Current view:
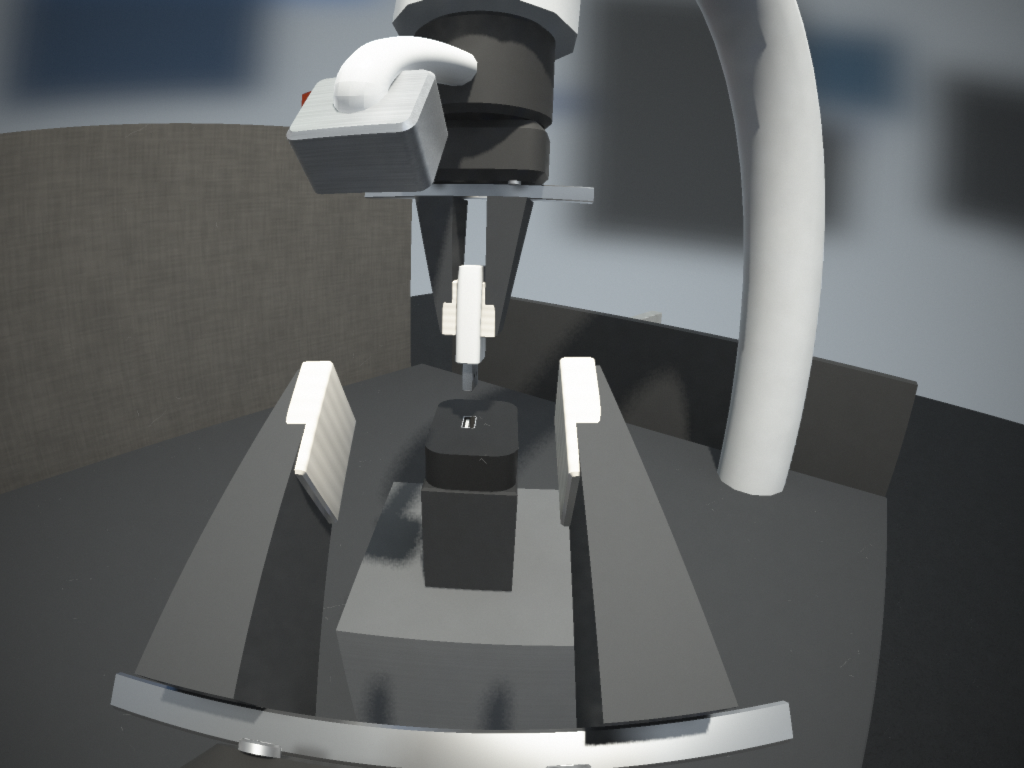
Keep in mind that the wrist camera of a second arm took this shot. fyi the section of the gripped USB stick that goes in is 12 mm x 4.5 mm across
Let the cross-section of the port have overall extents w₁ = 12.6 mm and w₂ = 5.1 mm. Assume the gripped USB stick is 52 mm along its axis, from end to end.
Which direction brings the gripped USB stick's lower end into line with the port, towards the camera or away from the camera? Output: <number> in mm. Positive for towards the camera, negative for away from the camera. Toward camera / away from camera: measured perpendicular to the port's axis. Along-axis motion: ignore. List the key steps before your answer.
Leading end at (470, 387), port at (469, 422)
Gap along the axis ≈ 15.7 mm
Pushed straight in, it lands at (469, 421)
Its miss has a component of 0.9 px away from the camera
Scale that way ≈ 0.89 px/mm
Offset = 0.9 / 0.89 = 1.0 mm
Answer: 1.0
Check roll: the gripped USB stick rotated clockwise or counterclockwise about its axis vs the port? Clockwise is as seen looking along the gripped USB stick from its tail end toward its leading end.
Clockwise
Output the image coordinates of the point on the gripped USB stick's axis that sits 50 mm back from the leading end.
(473, 269)
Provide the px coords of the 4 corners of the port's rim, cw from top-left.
(464, 416), (475, 416), (474, 428), (462, 427)
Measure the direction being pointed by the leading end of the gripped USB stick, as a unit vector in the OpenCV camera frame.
[-0.04, 0.96, 0.27]
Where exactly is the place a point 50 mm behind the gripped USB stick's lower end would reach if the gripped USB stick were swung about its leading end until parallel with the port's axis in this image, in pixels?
(473, 270)
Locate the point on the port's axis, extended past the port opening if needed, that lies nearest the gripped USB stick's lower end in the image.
(469, 388)
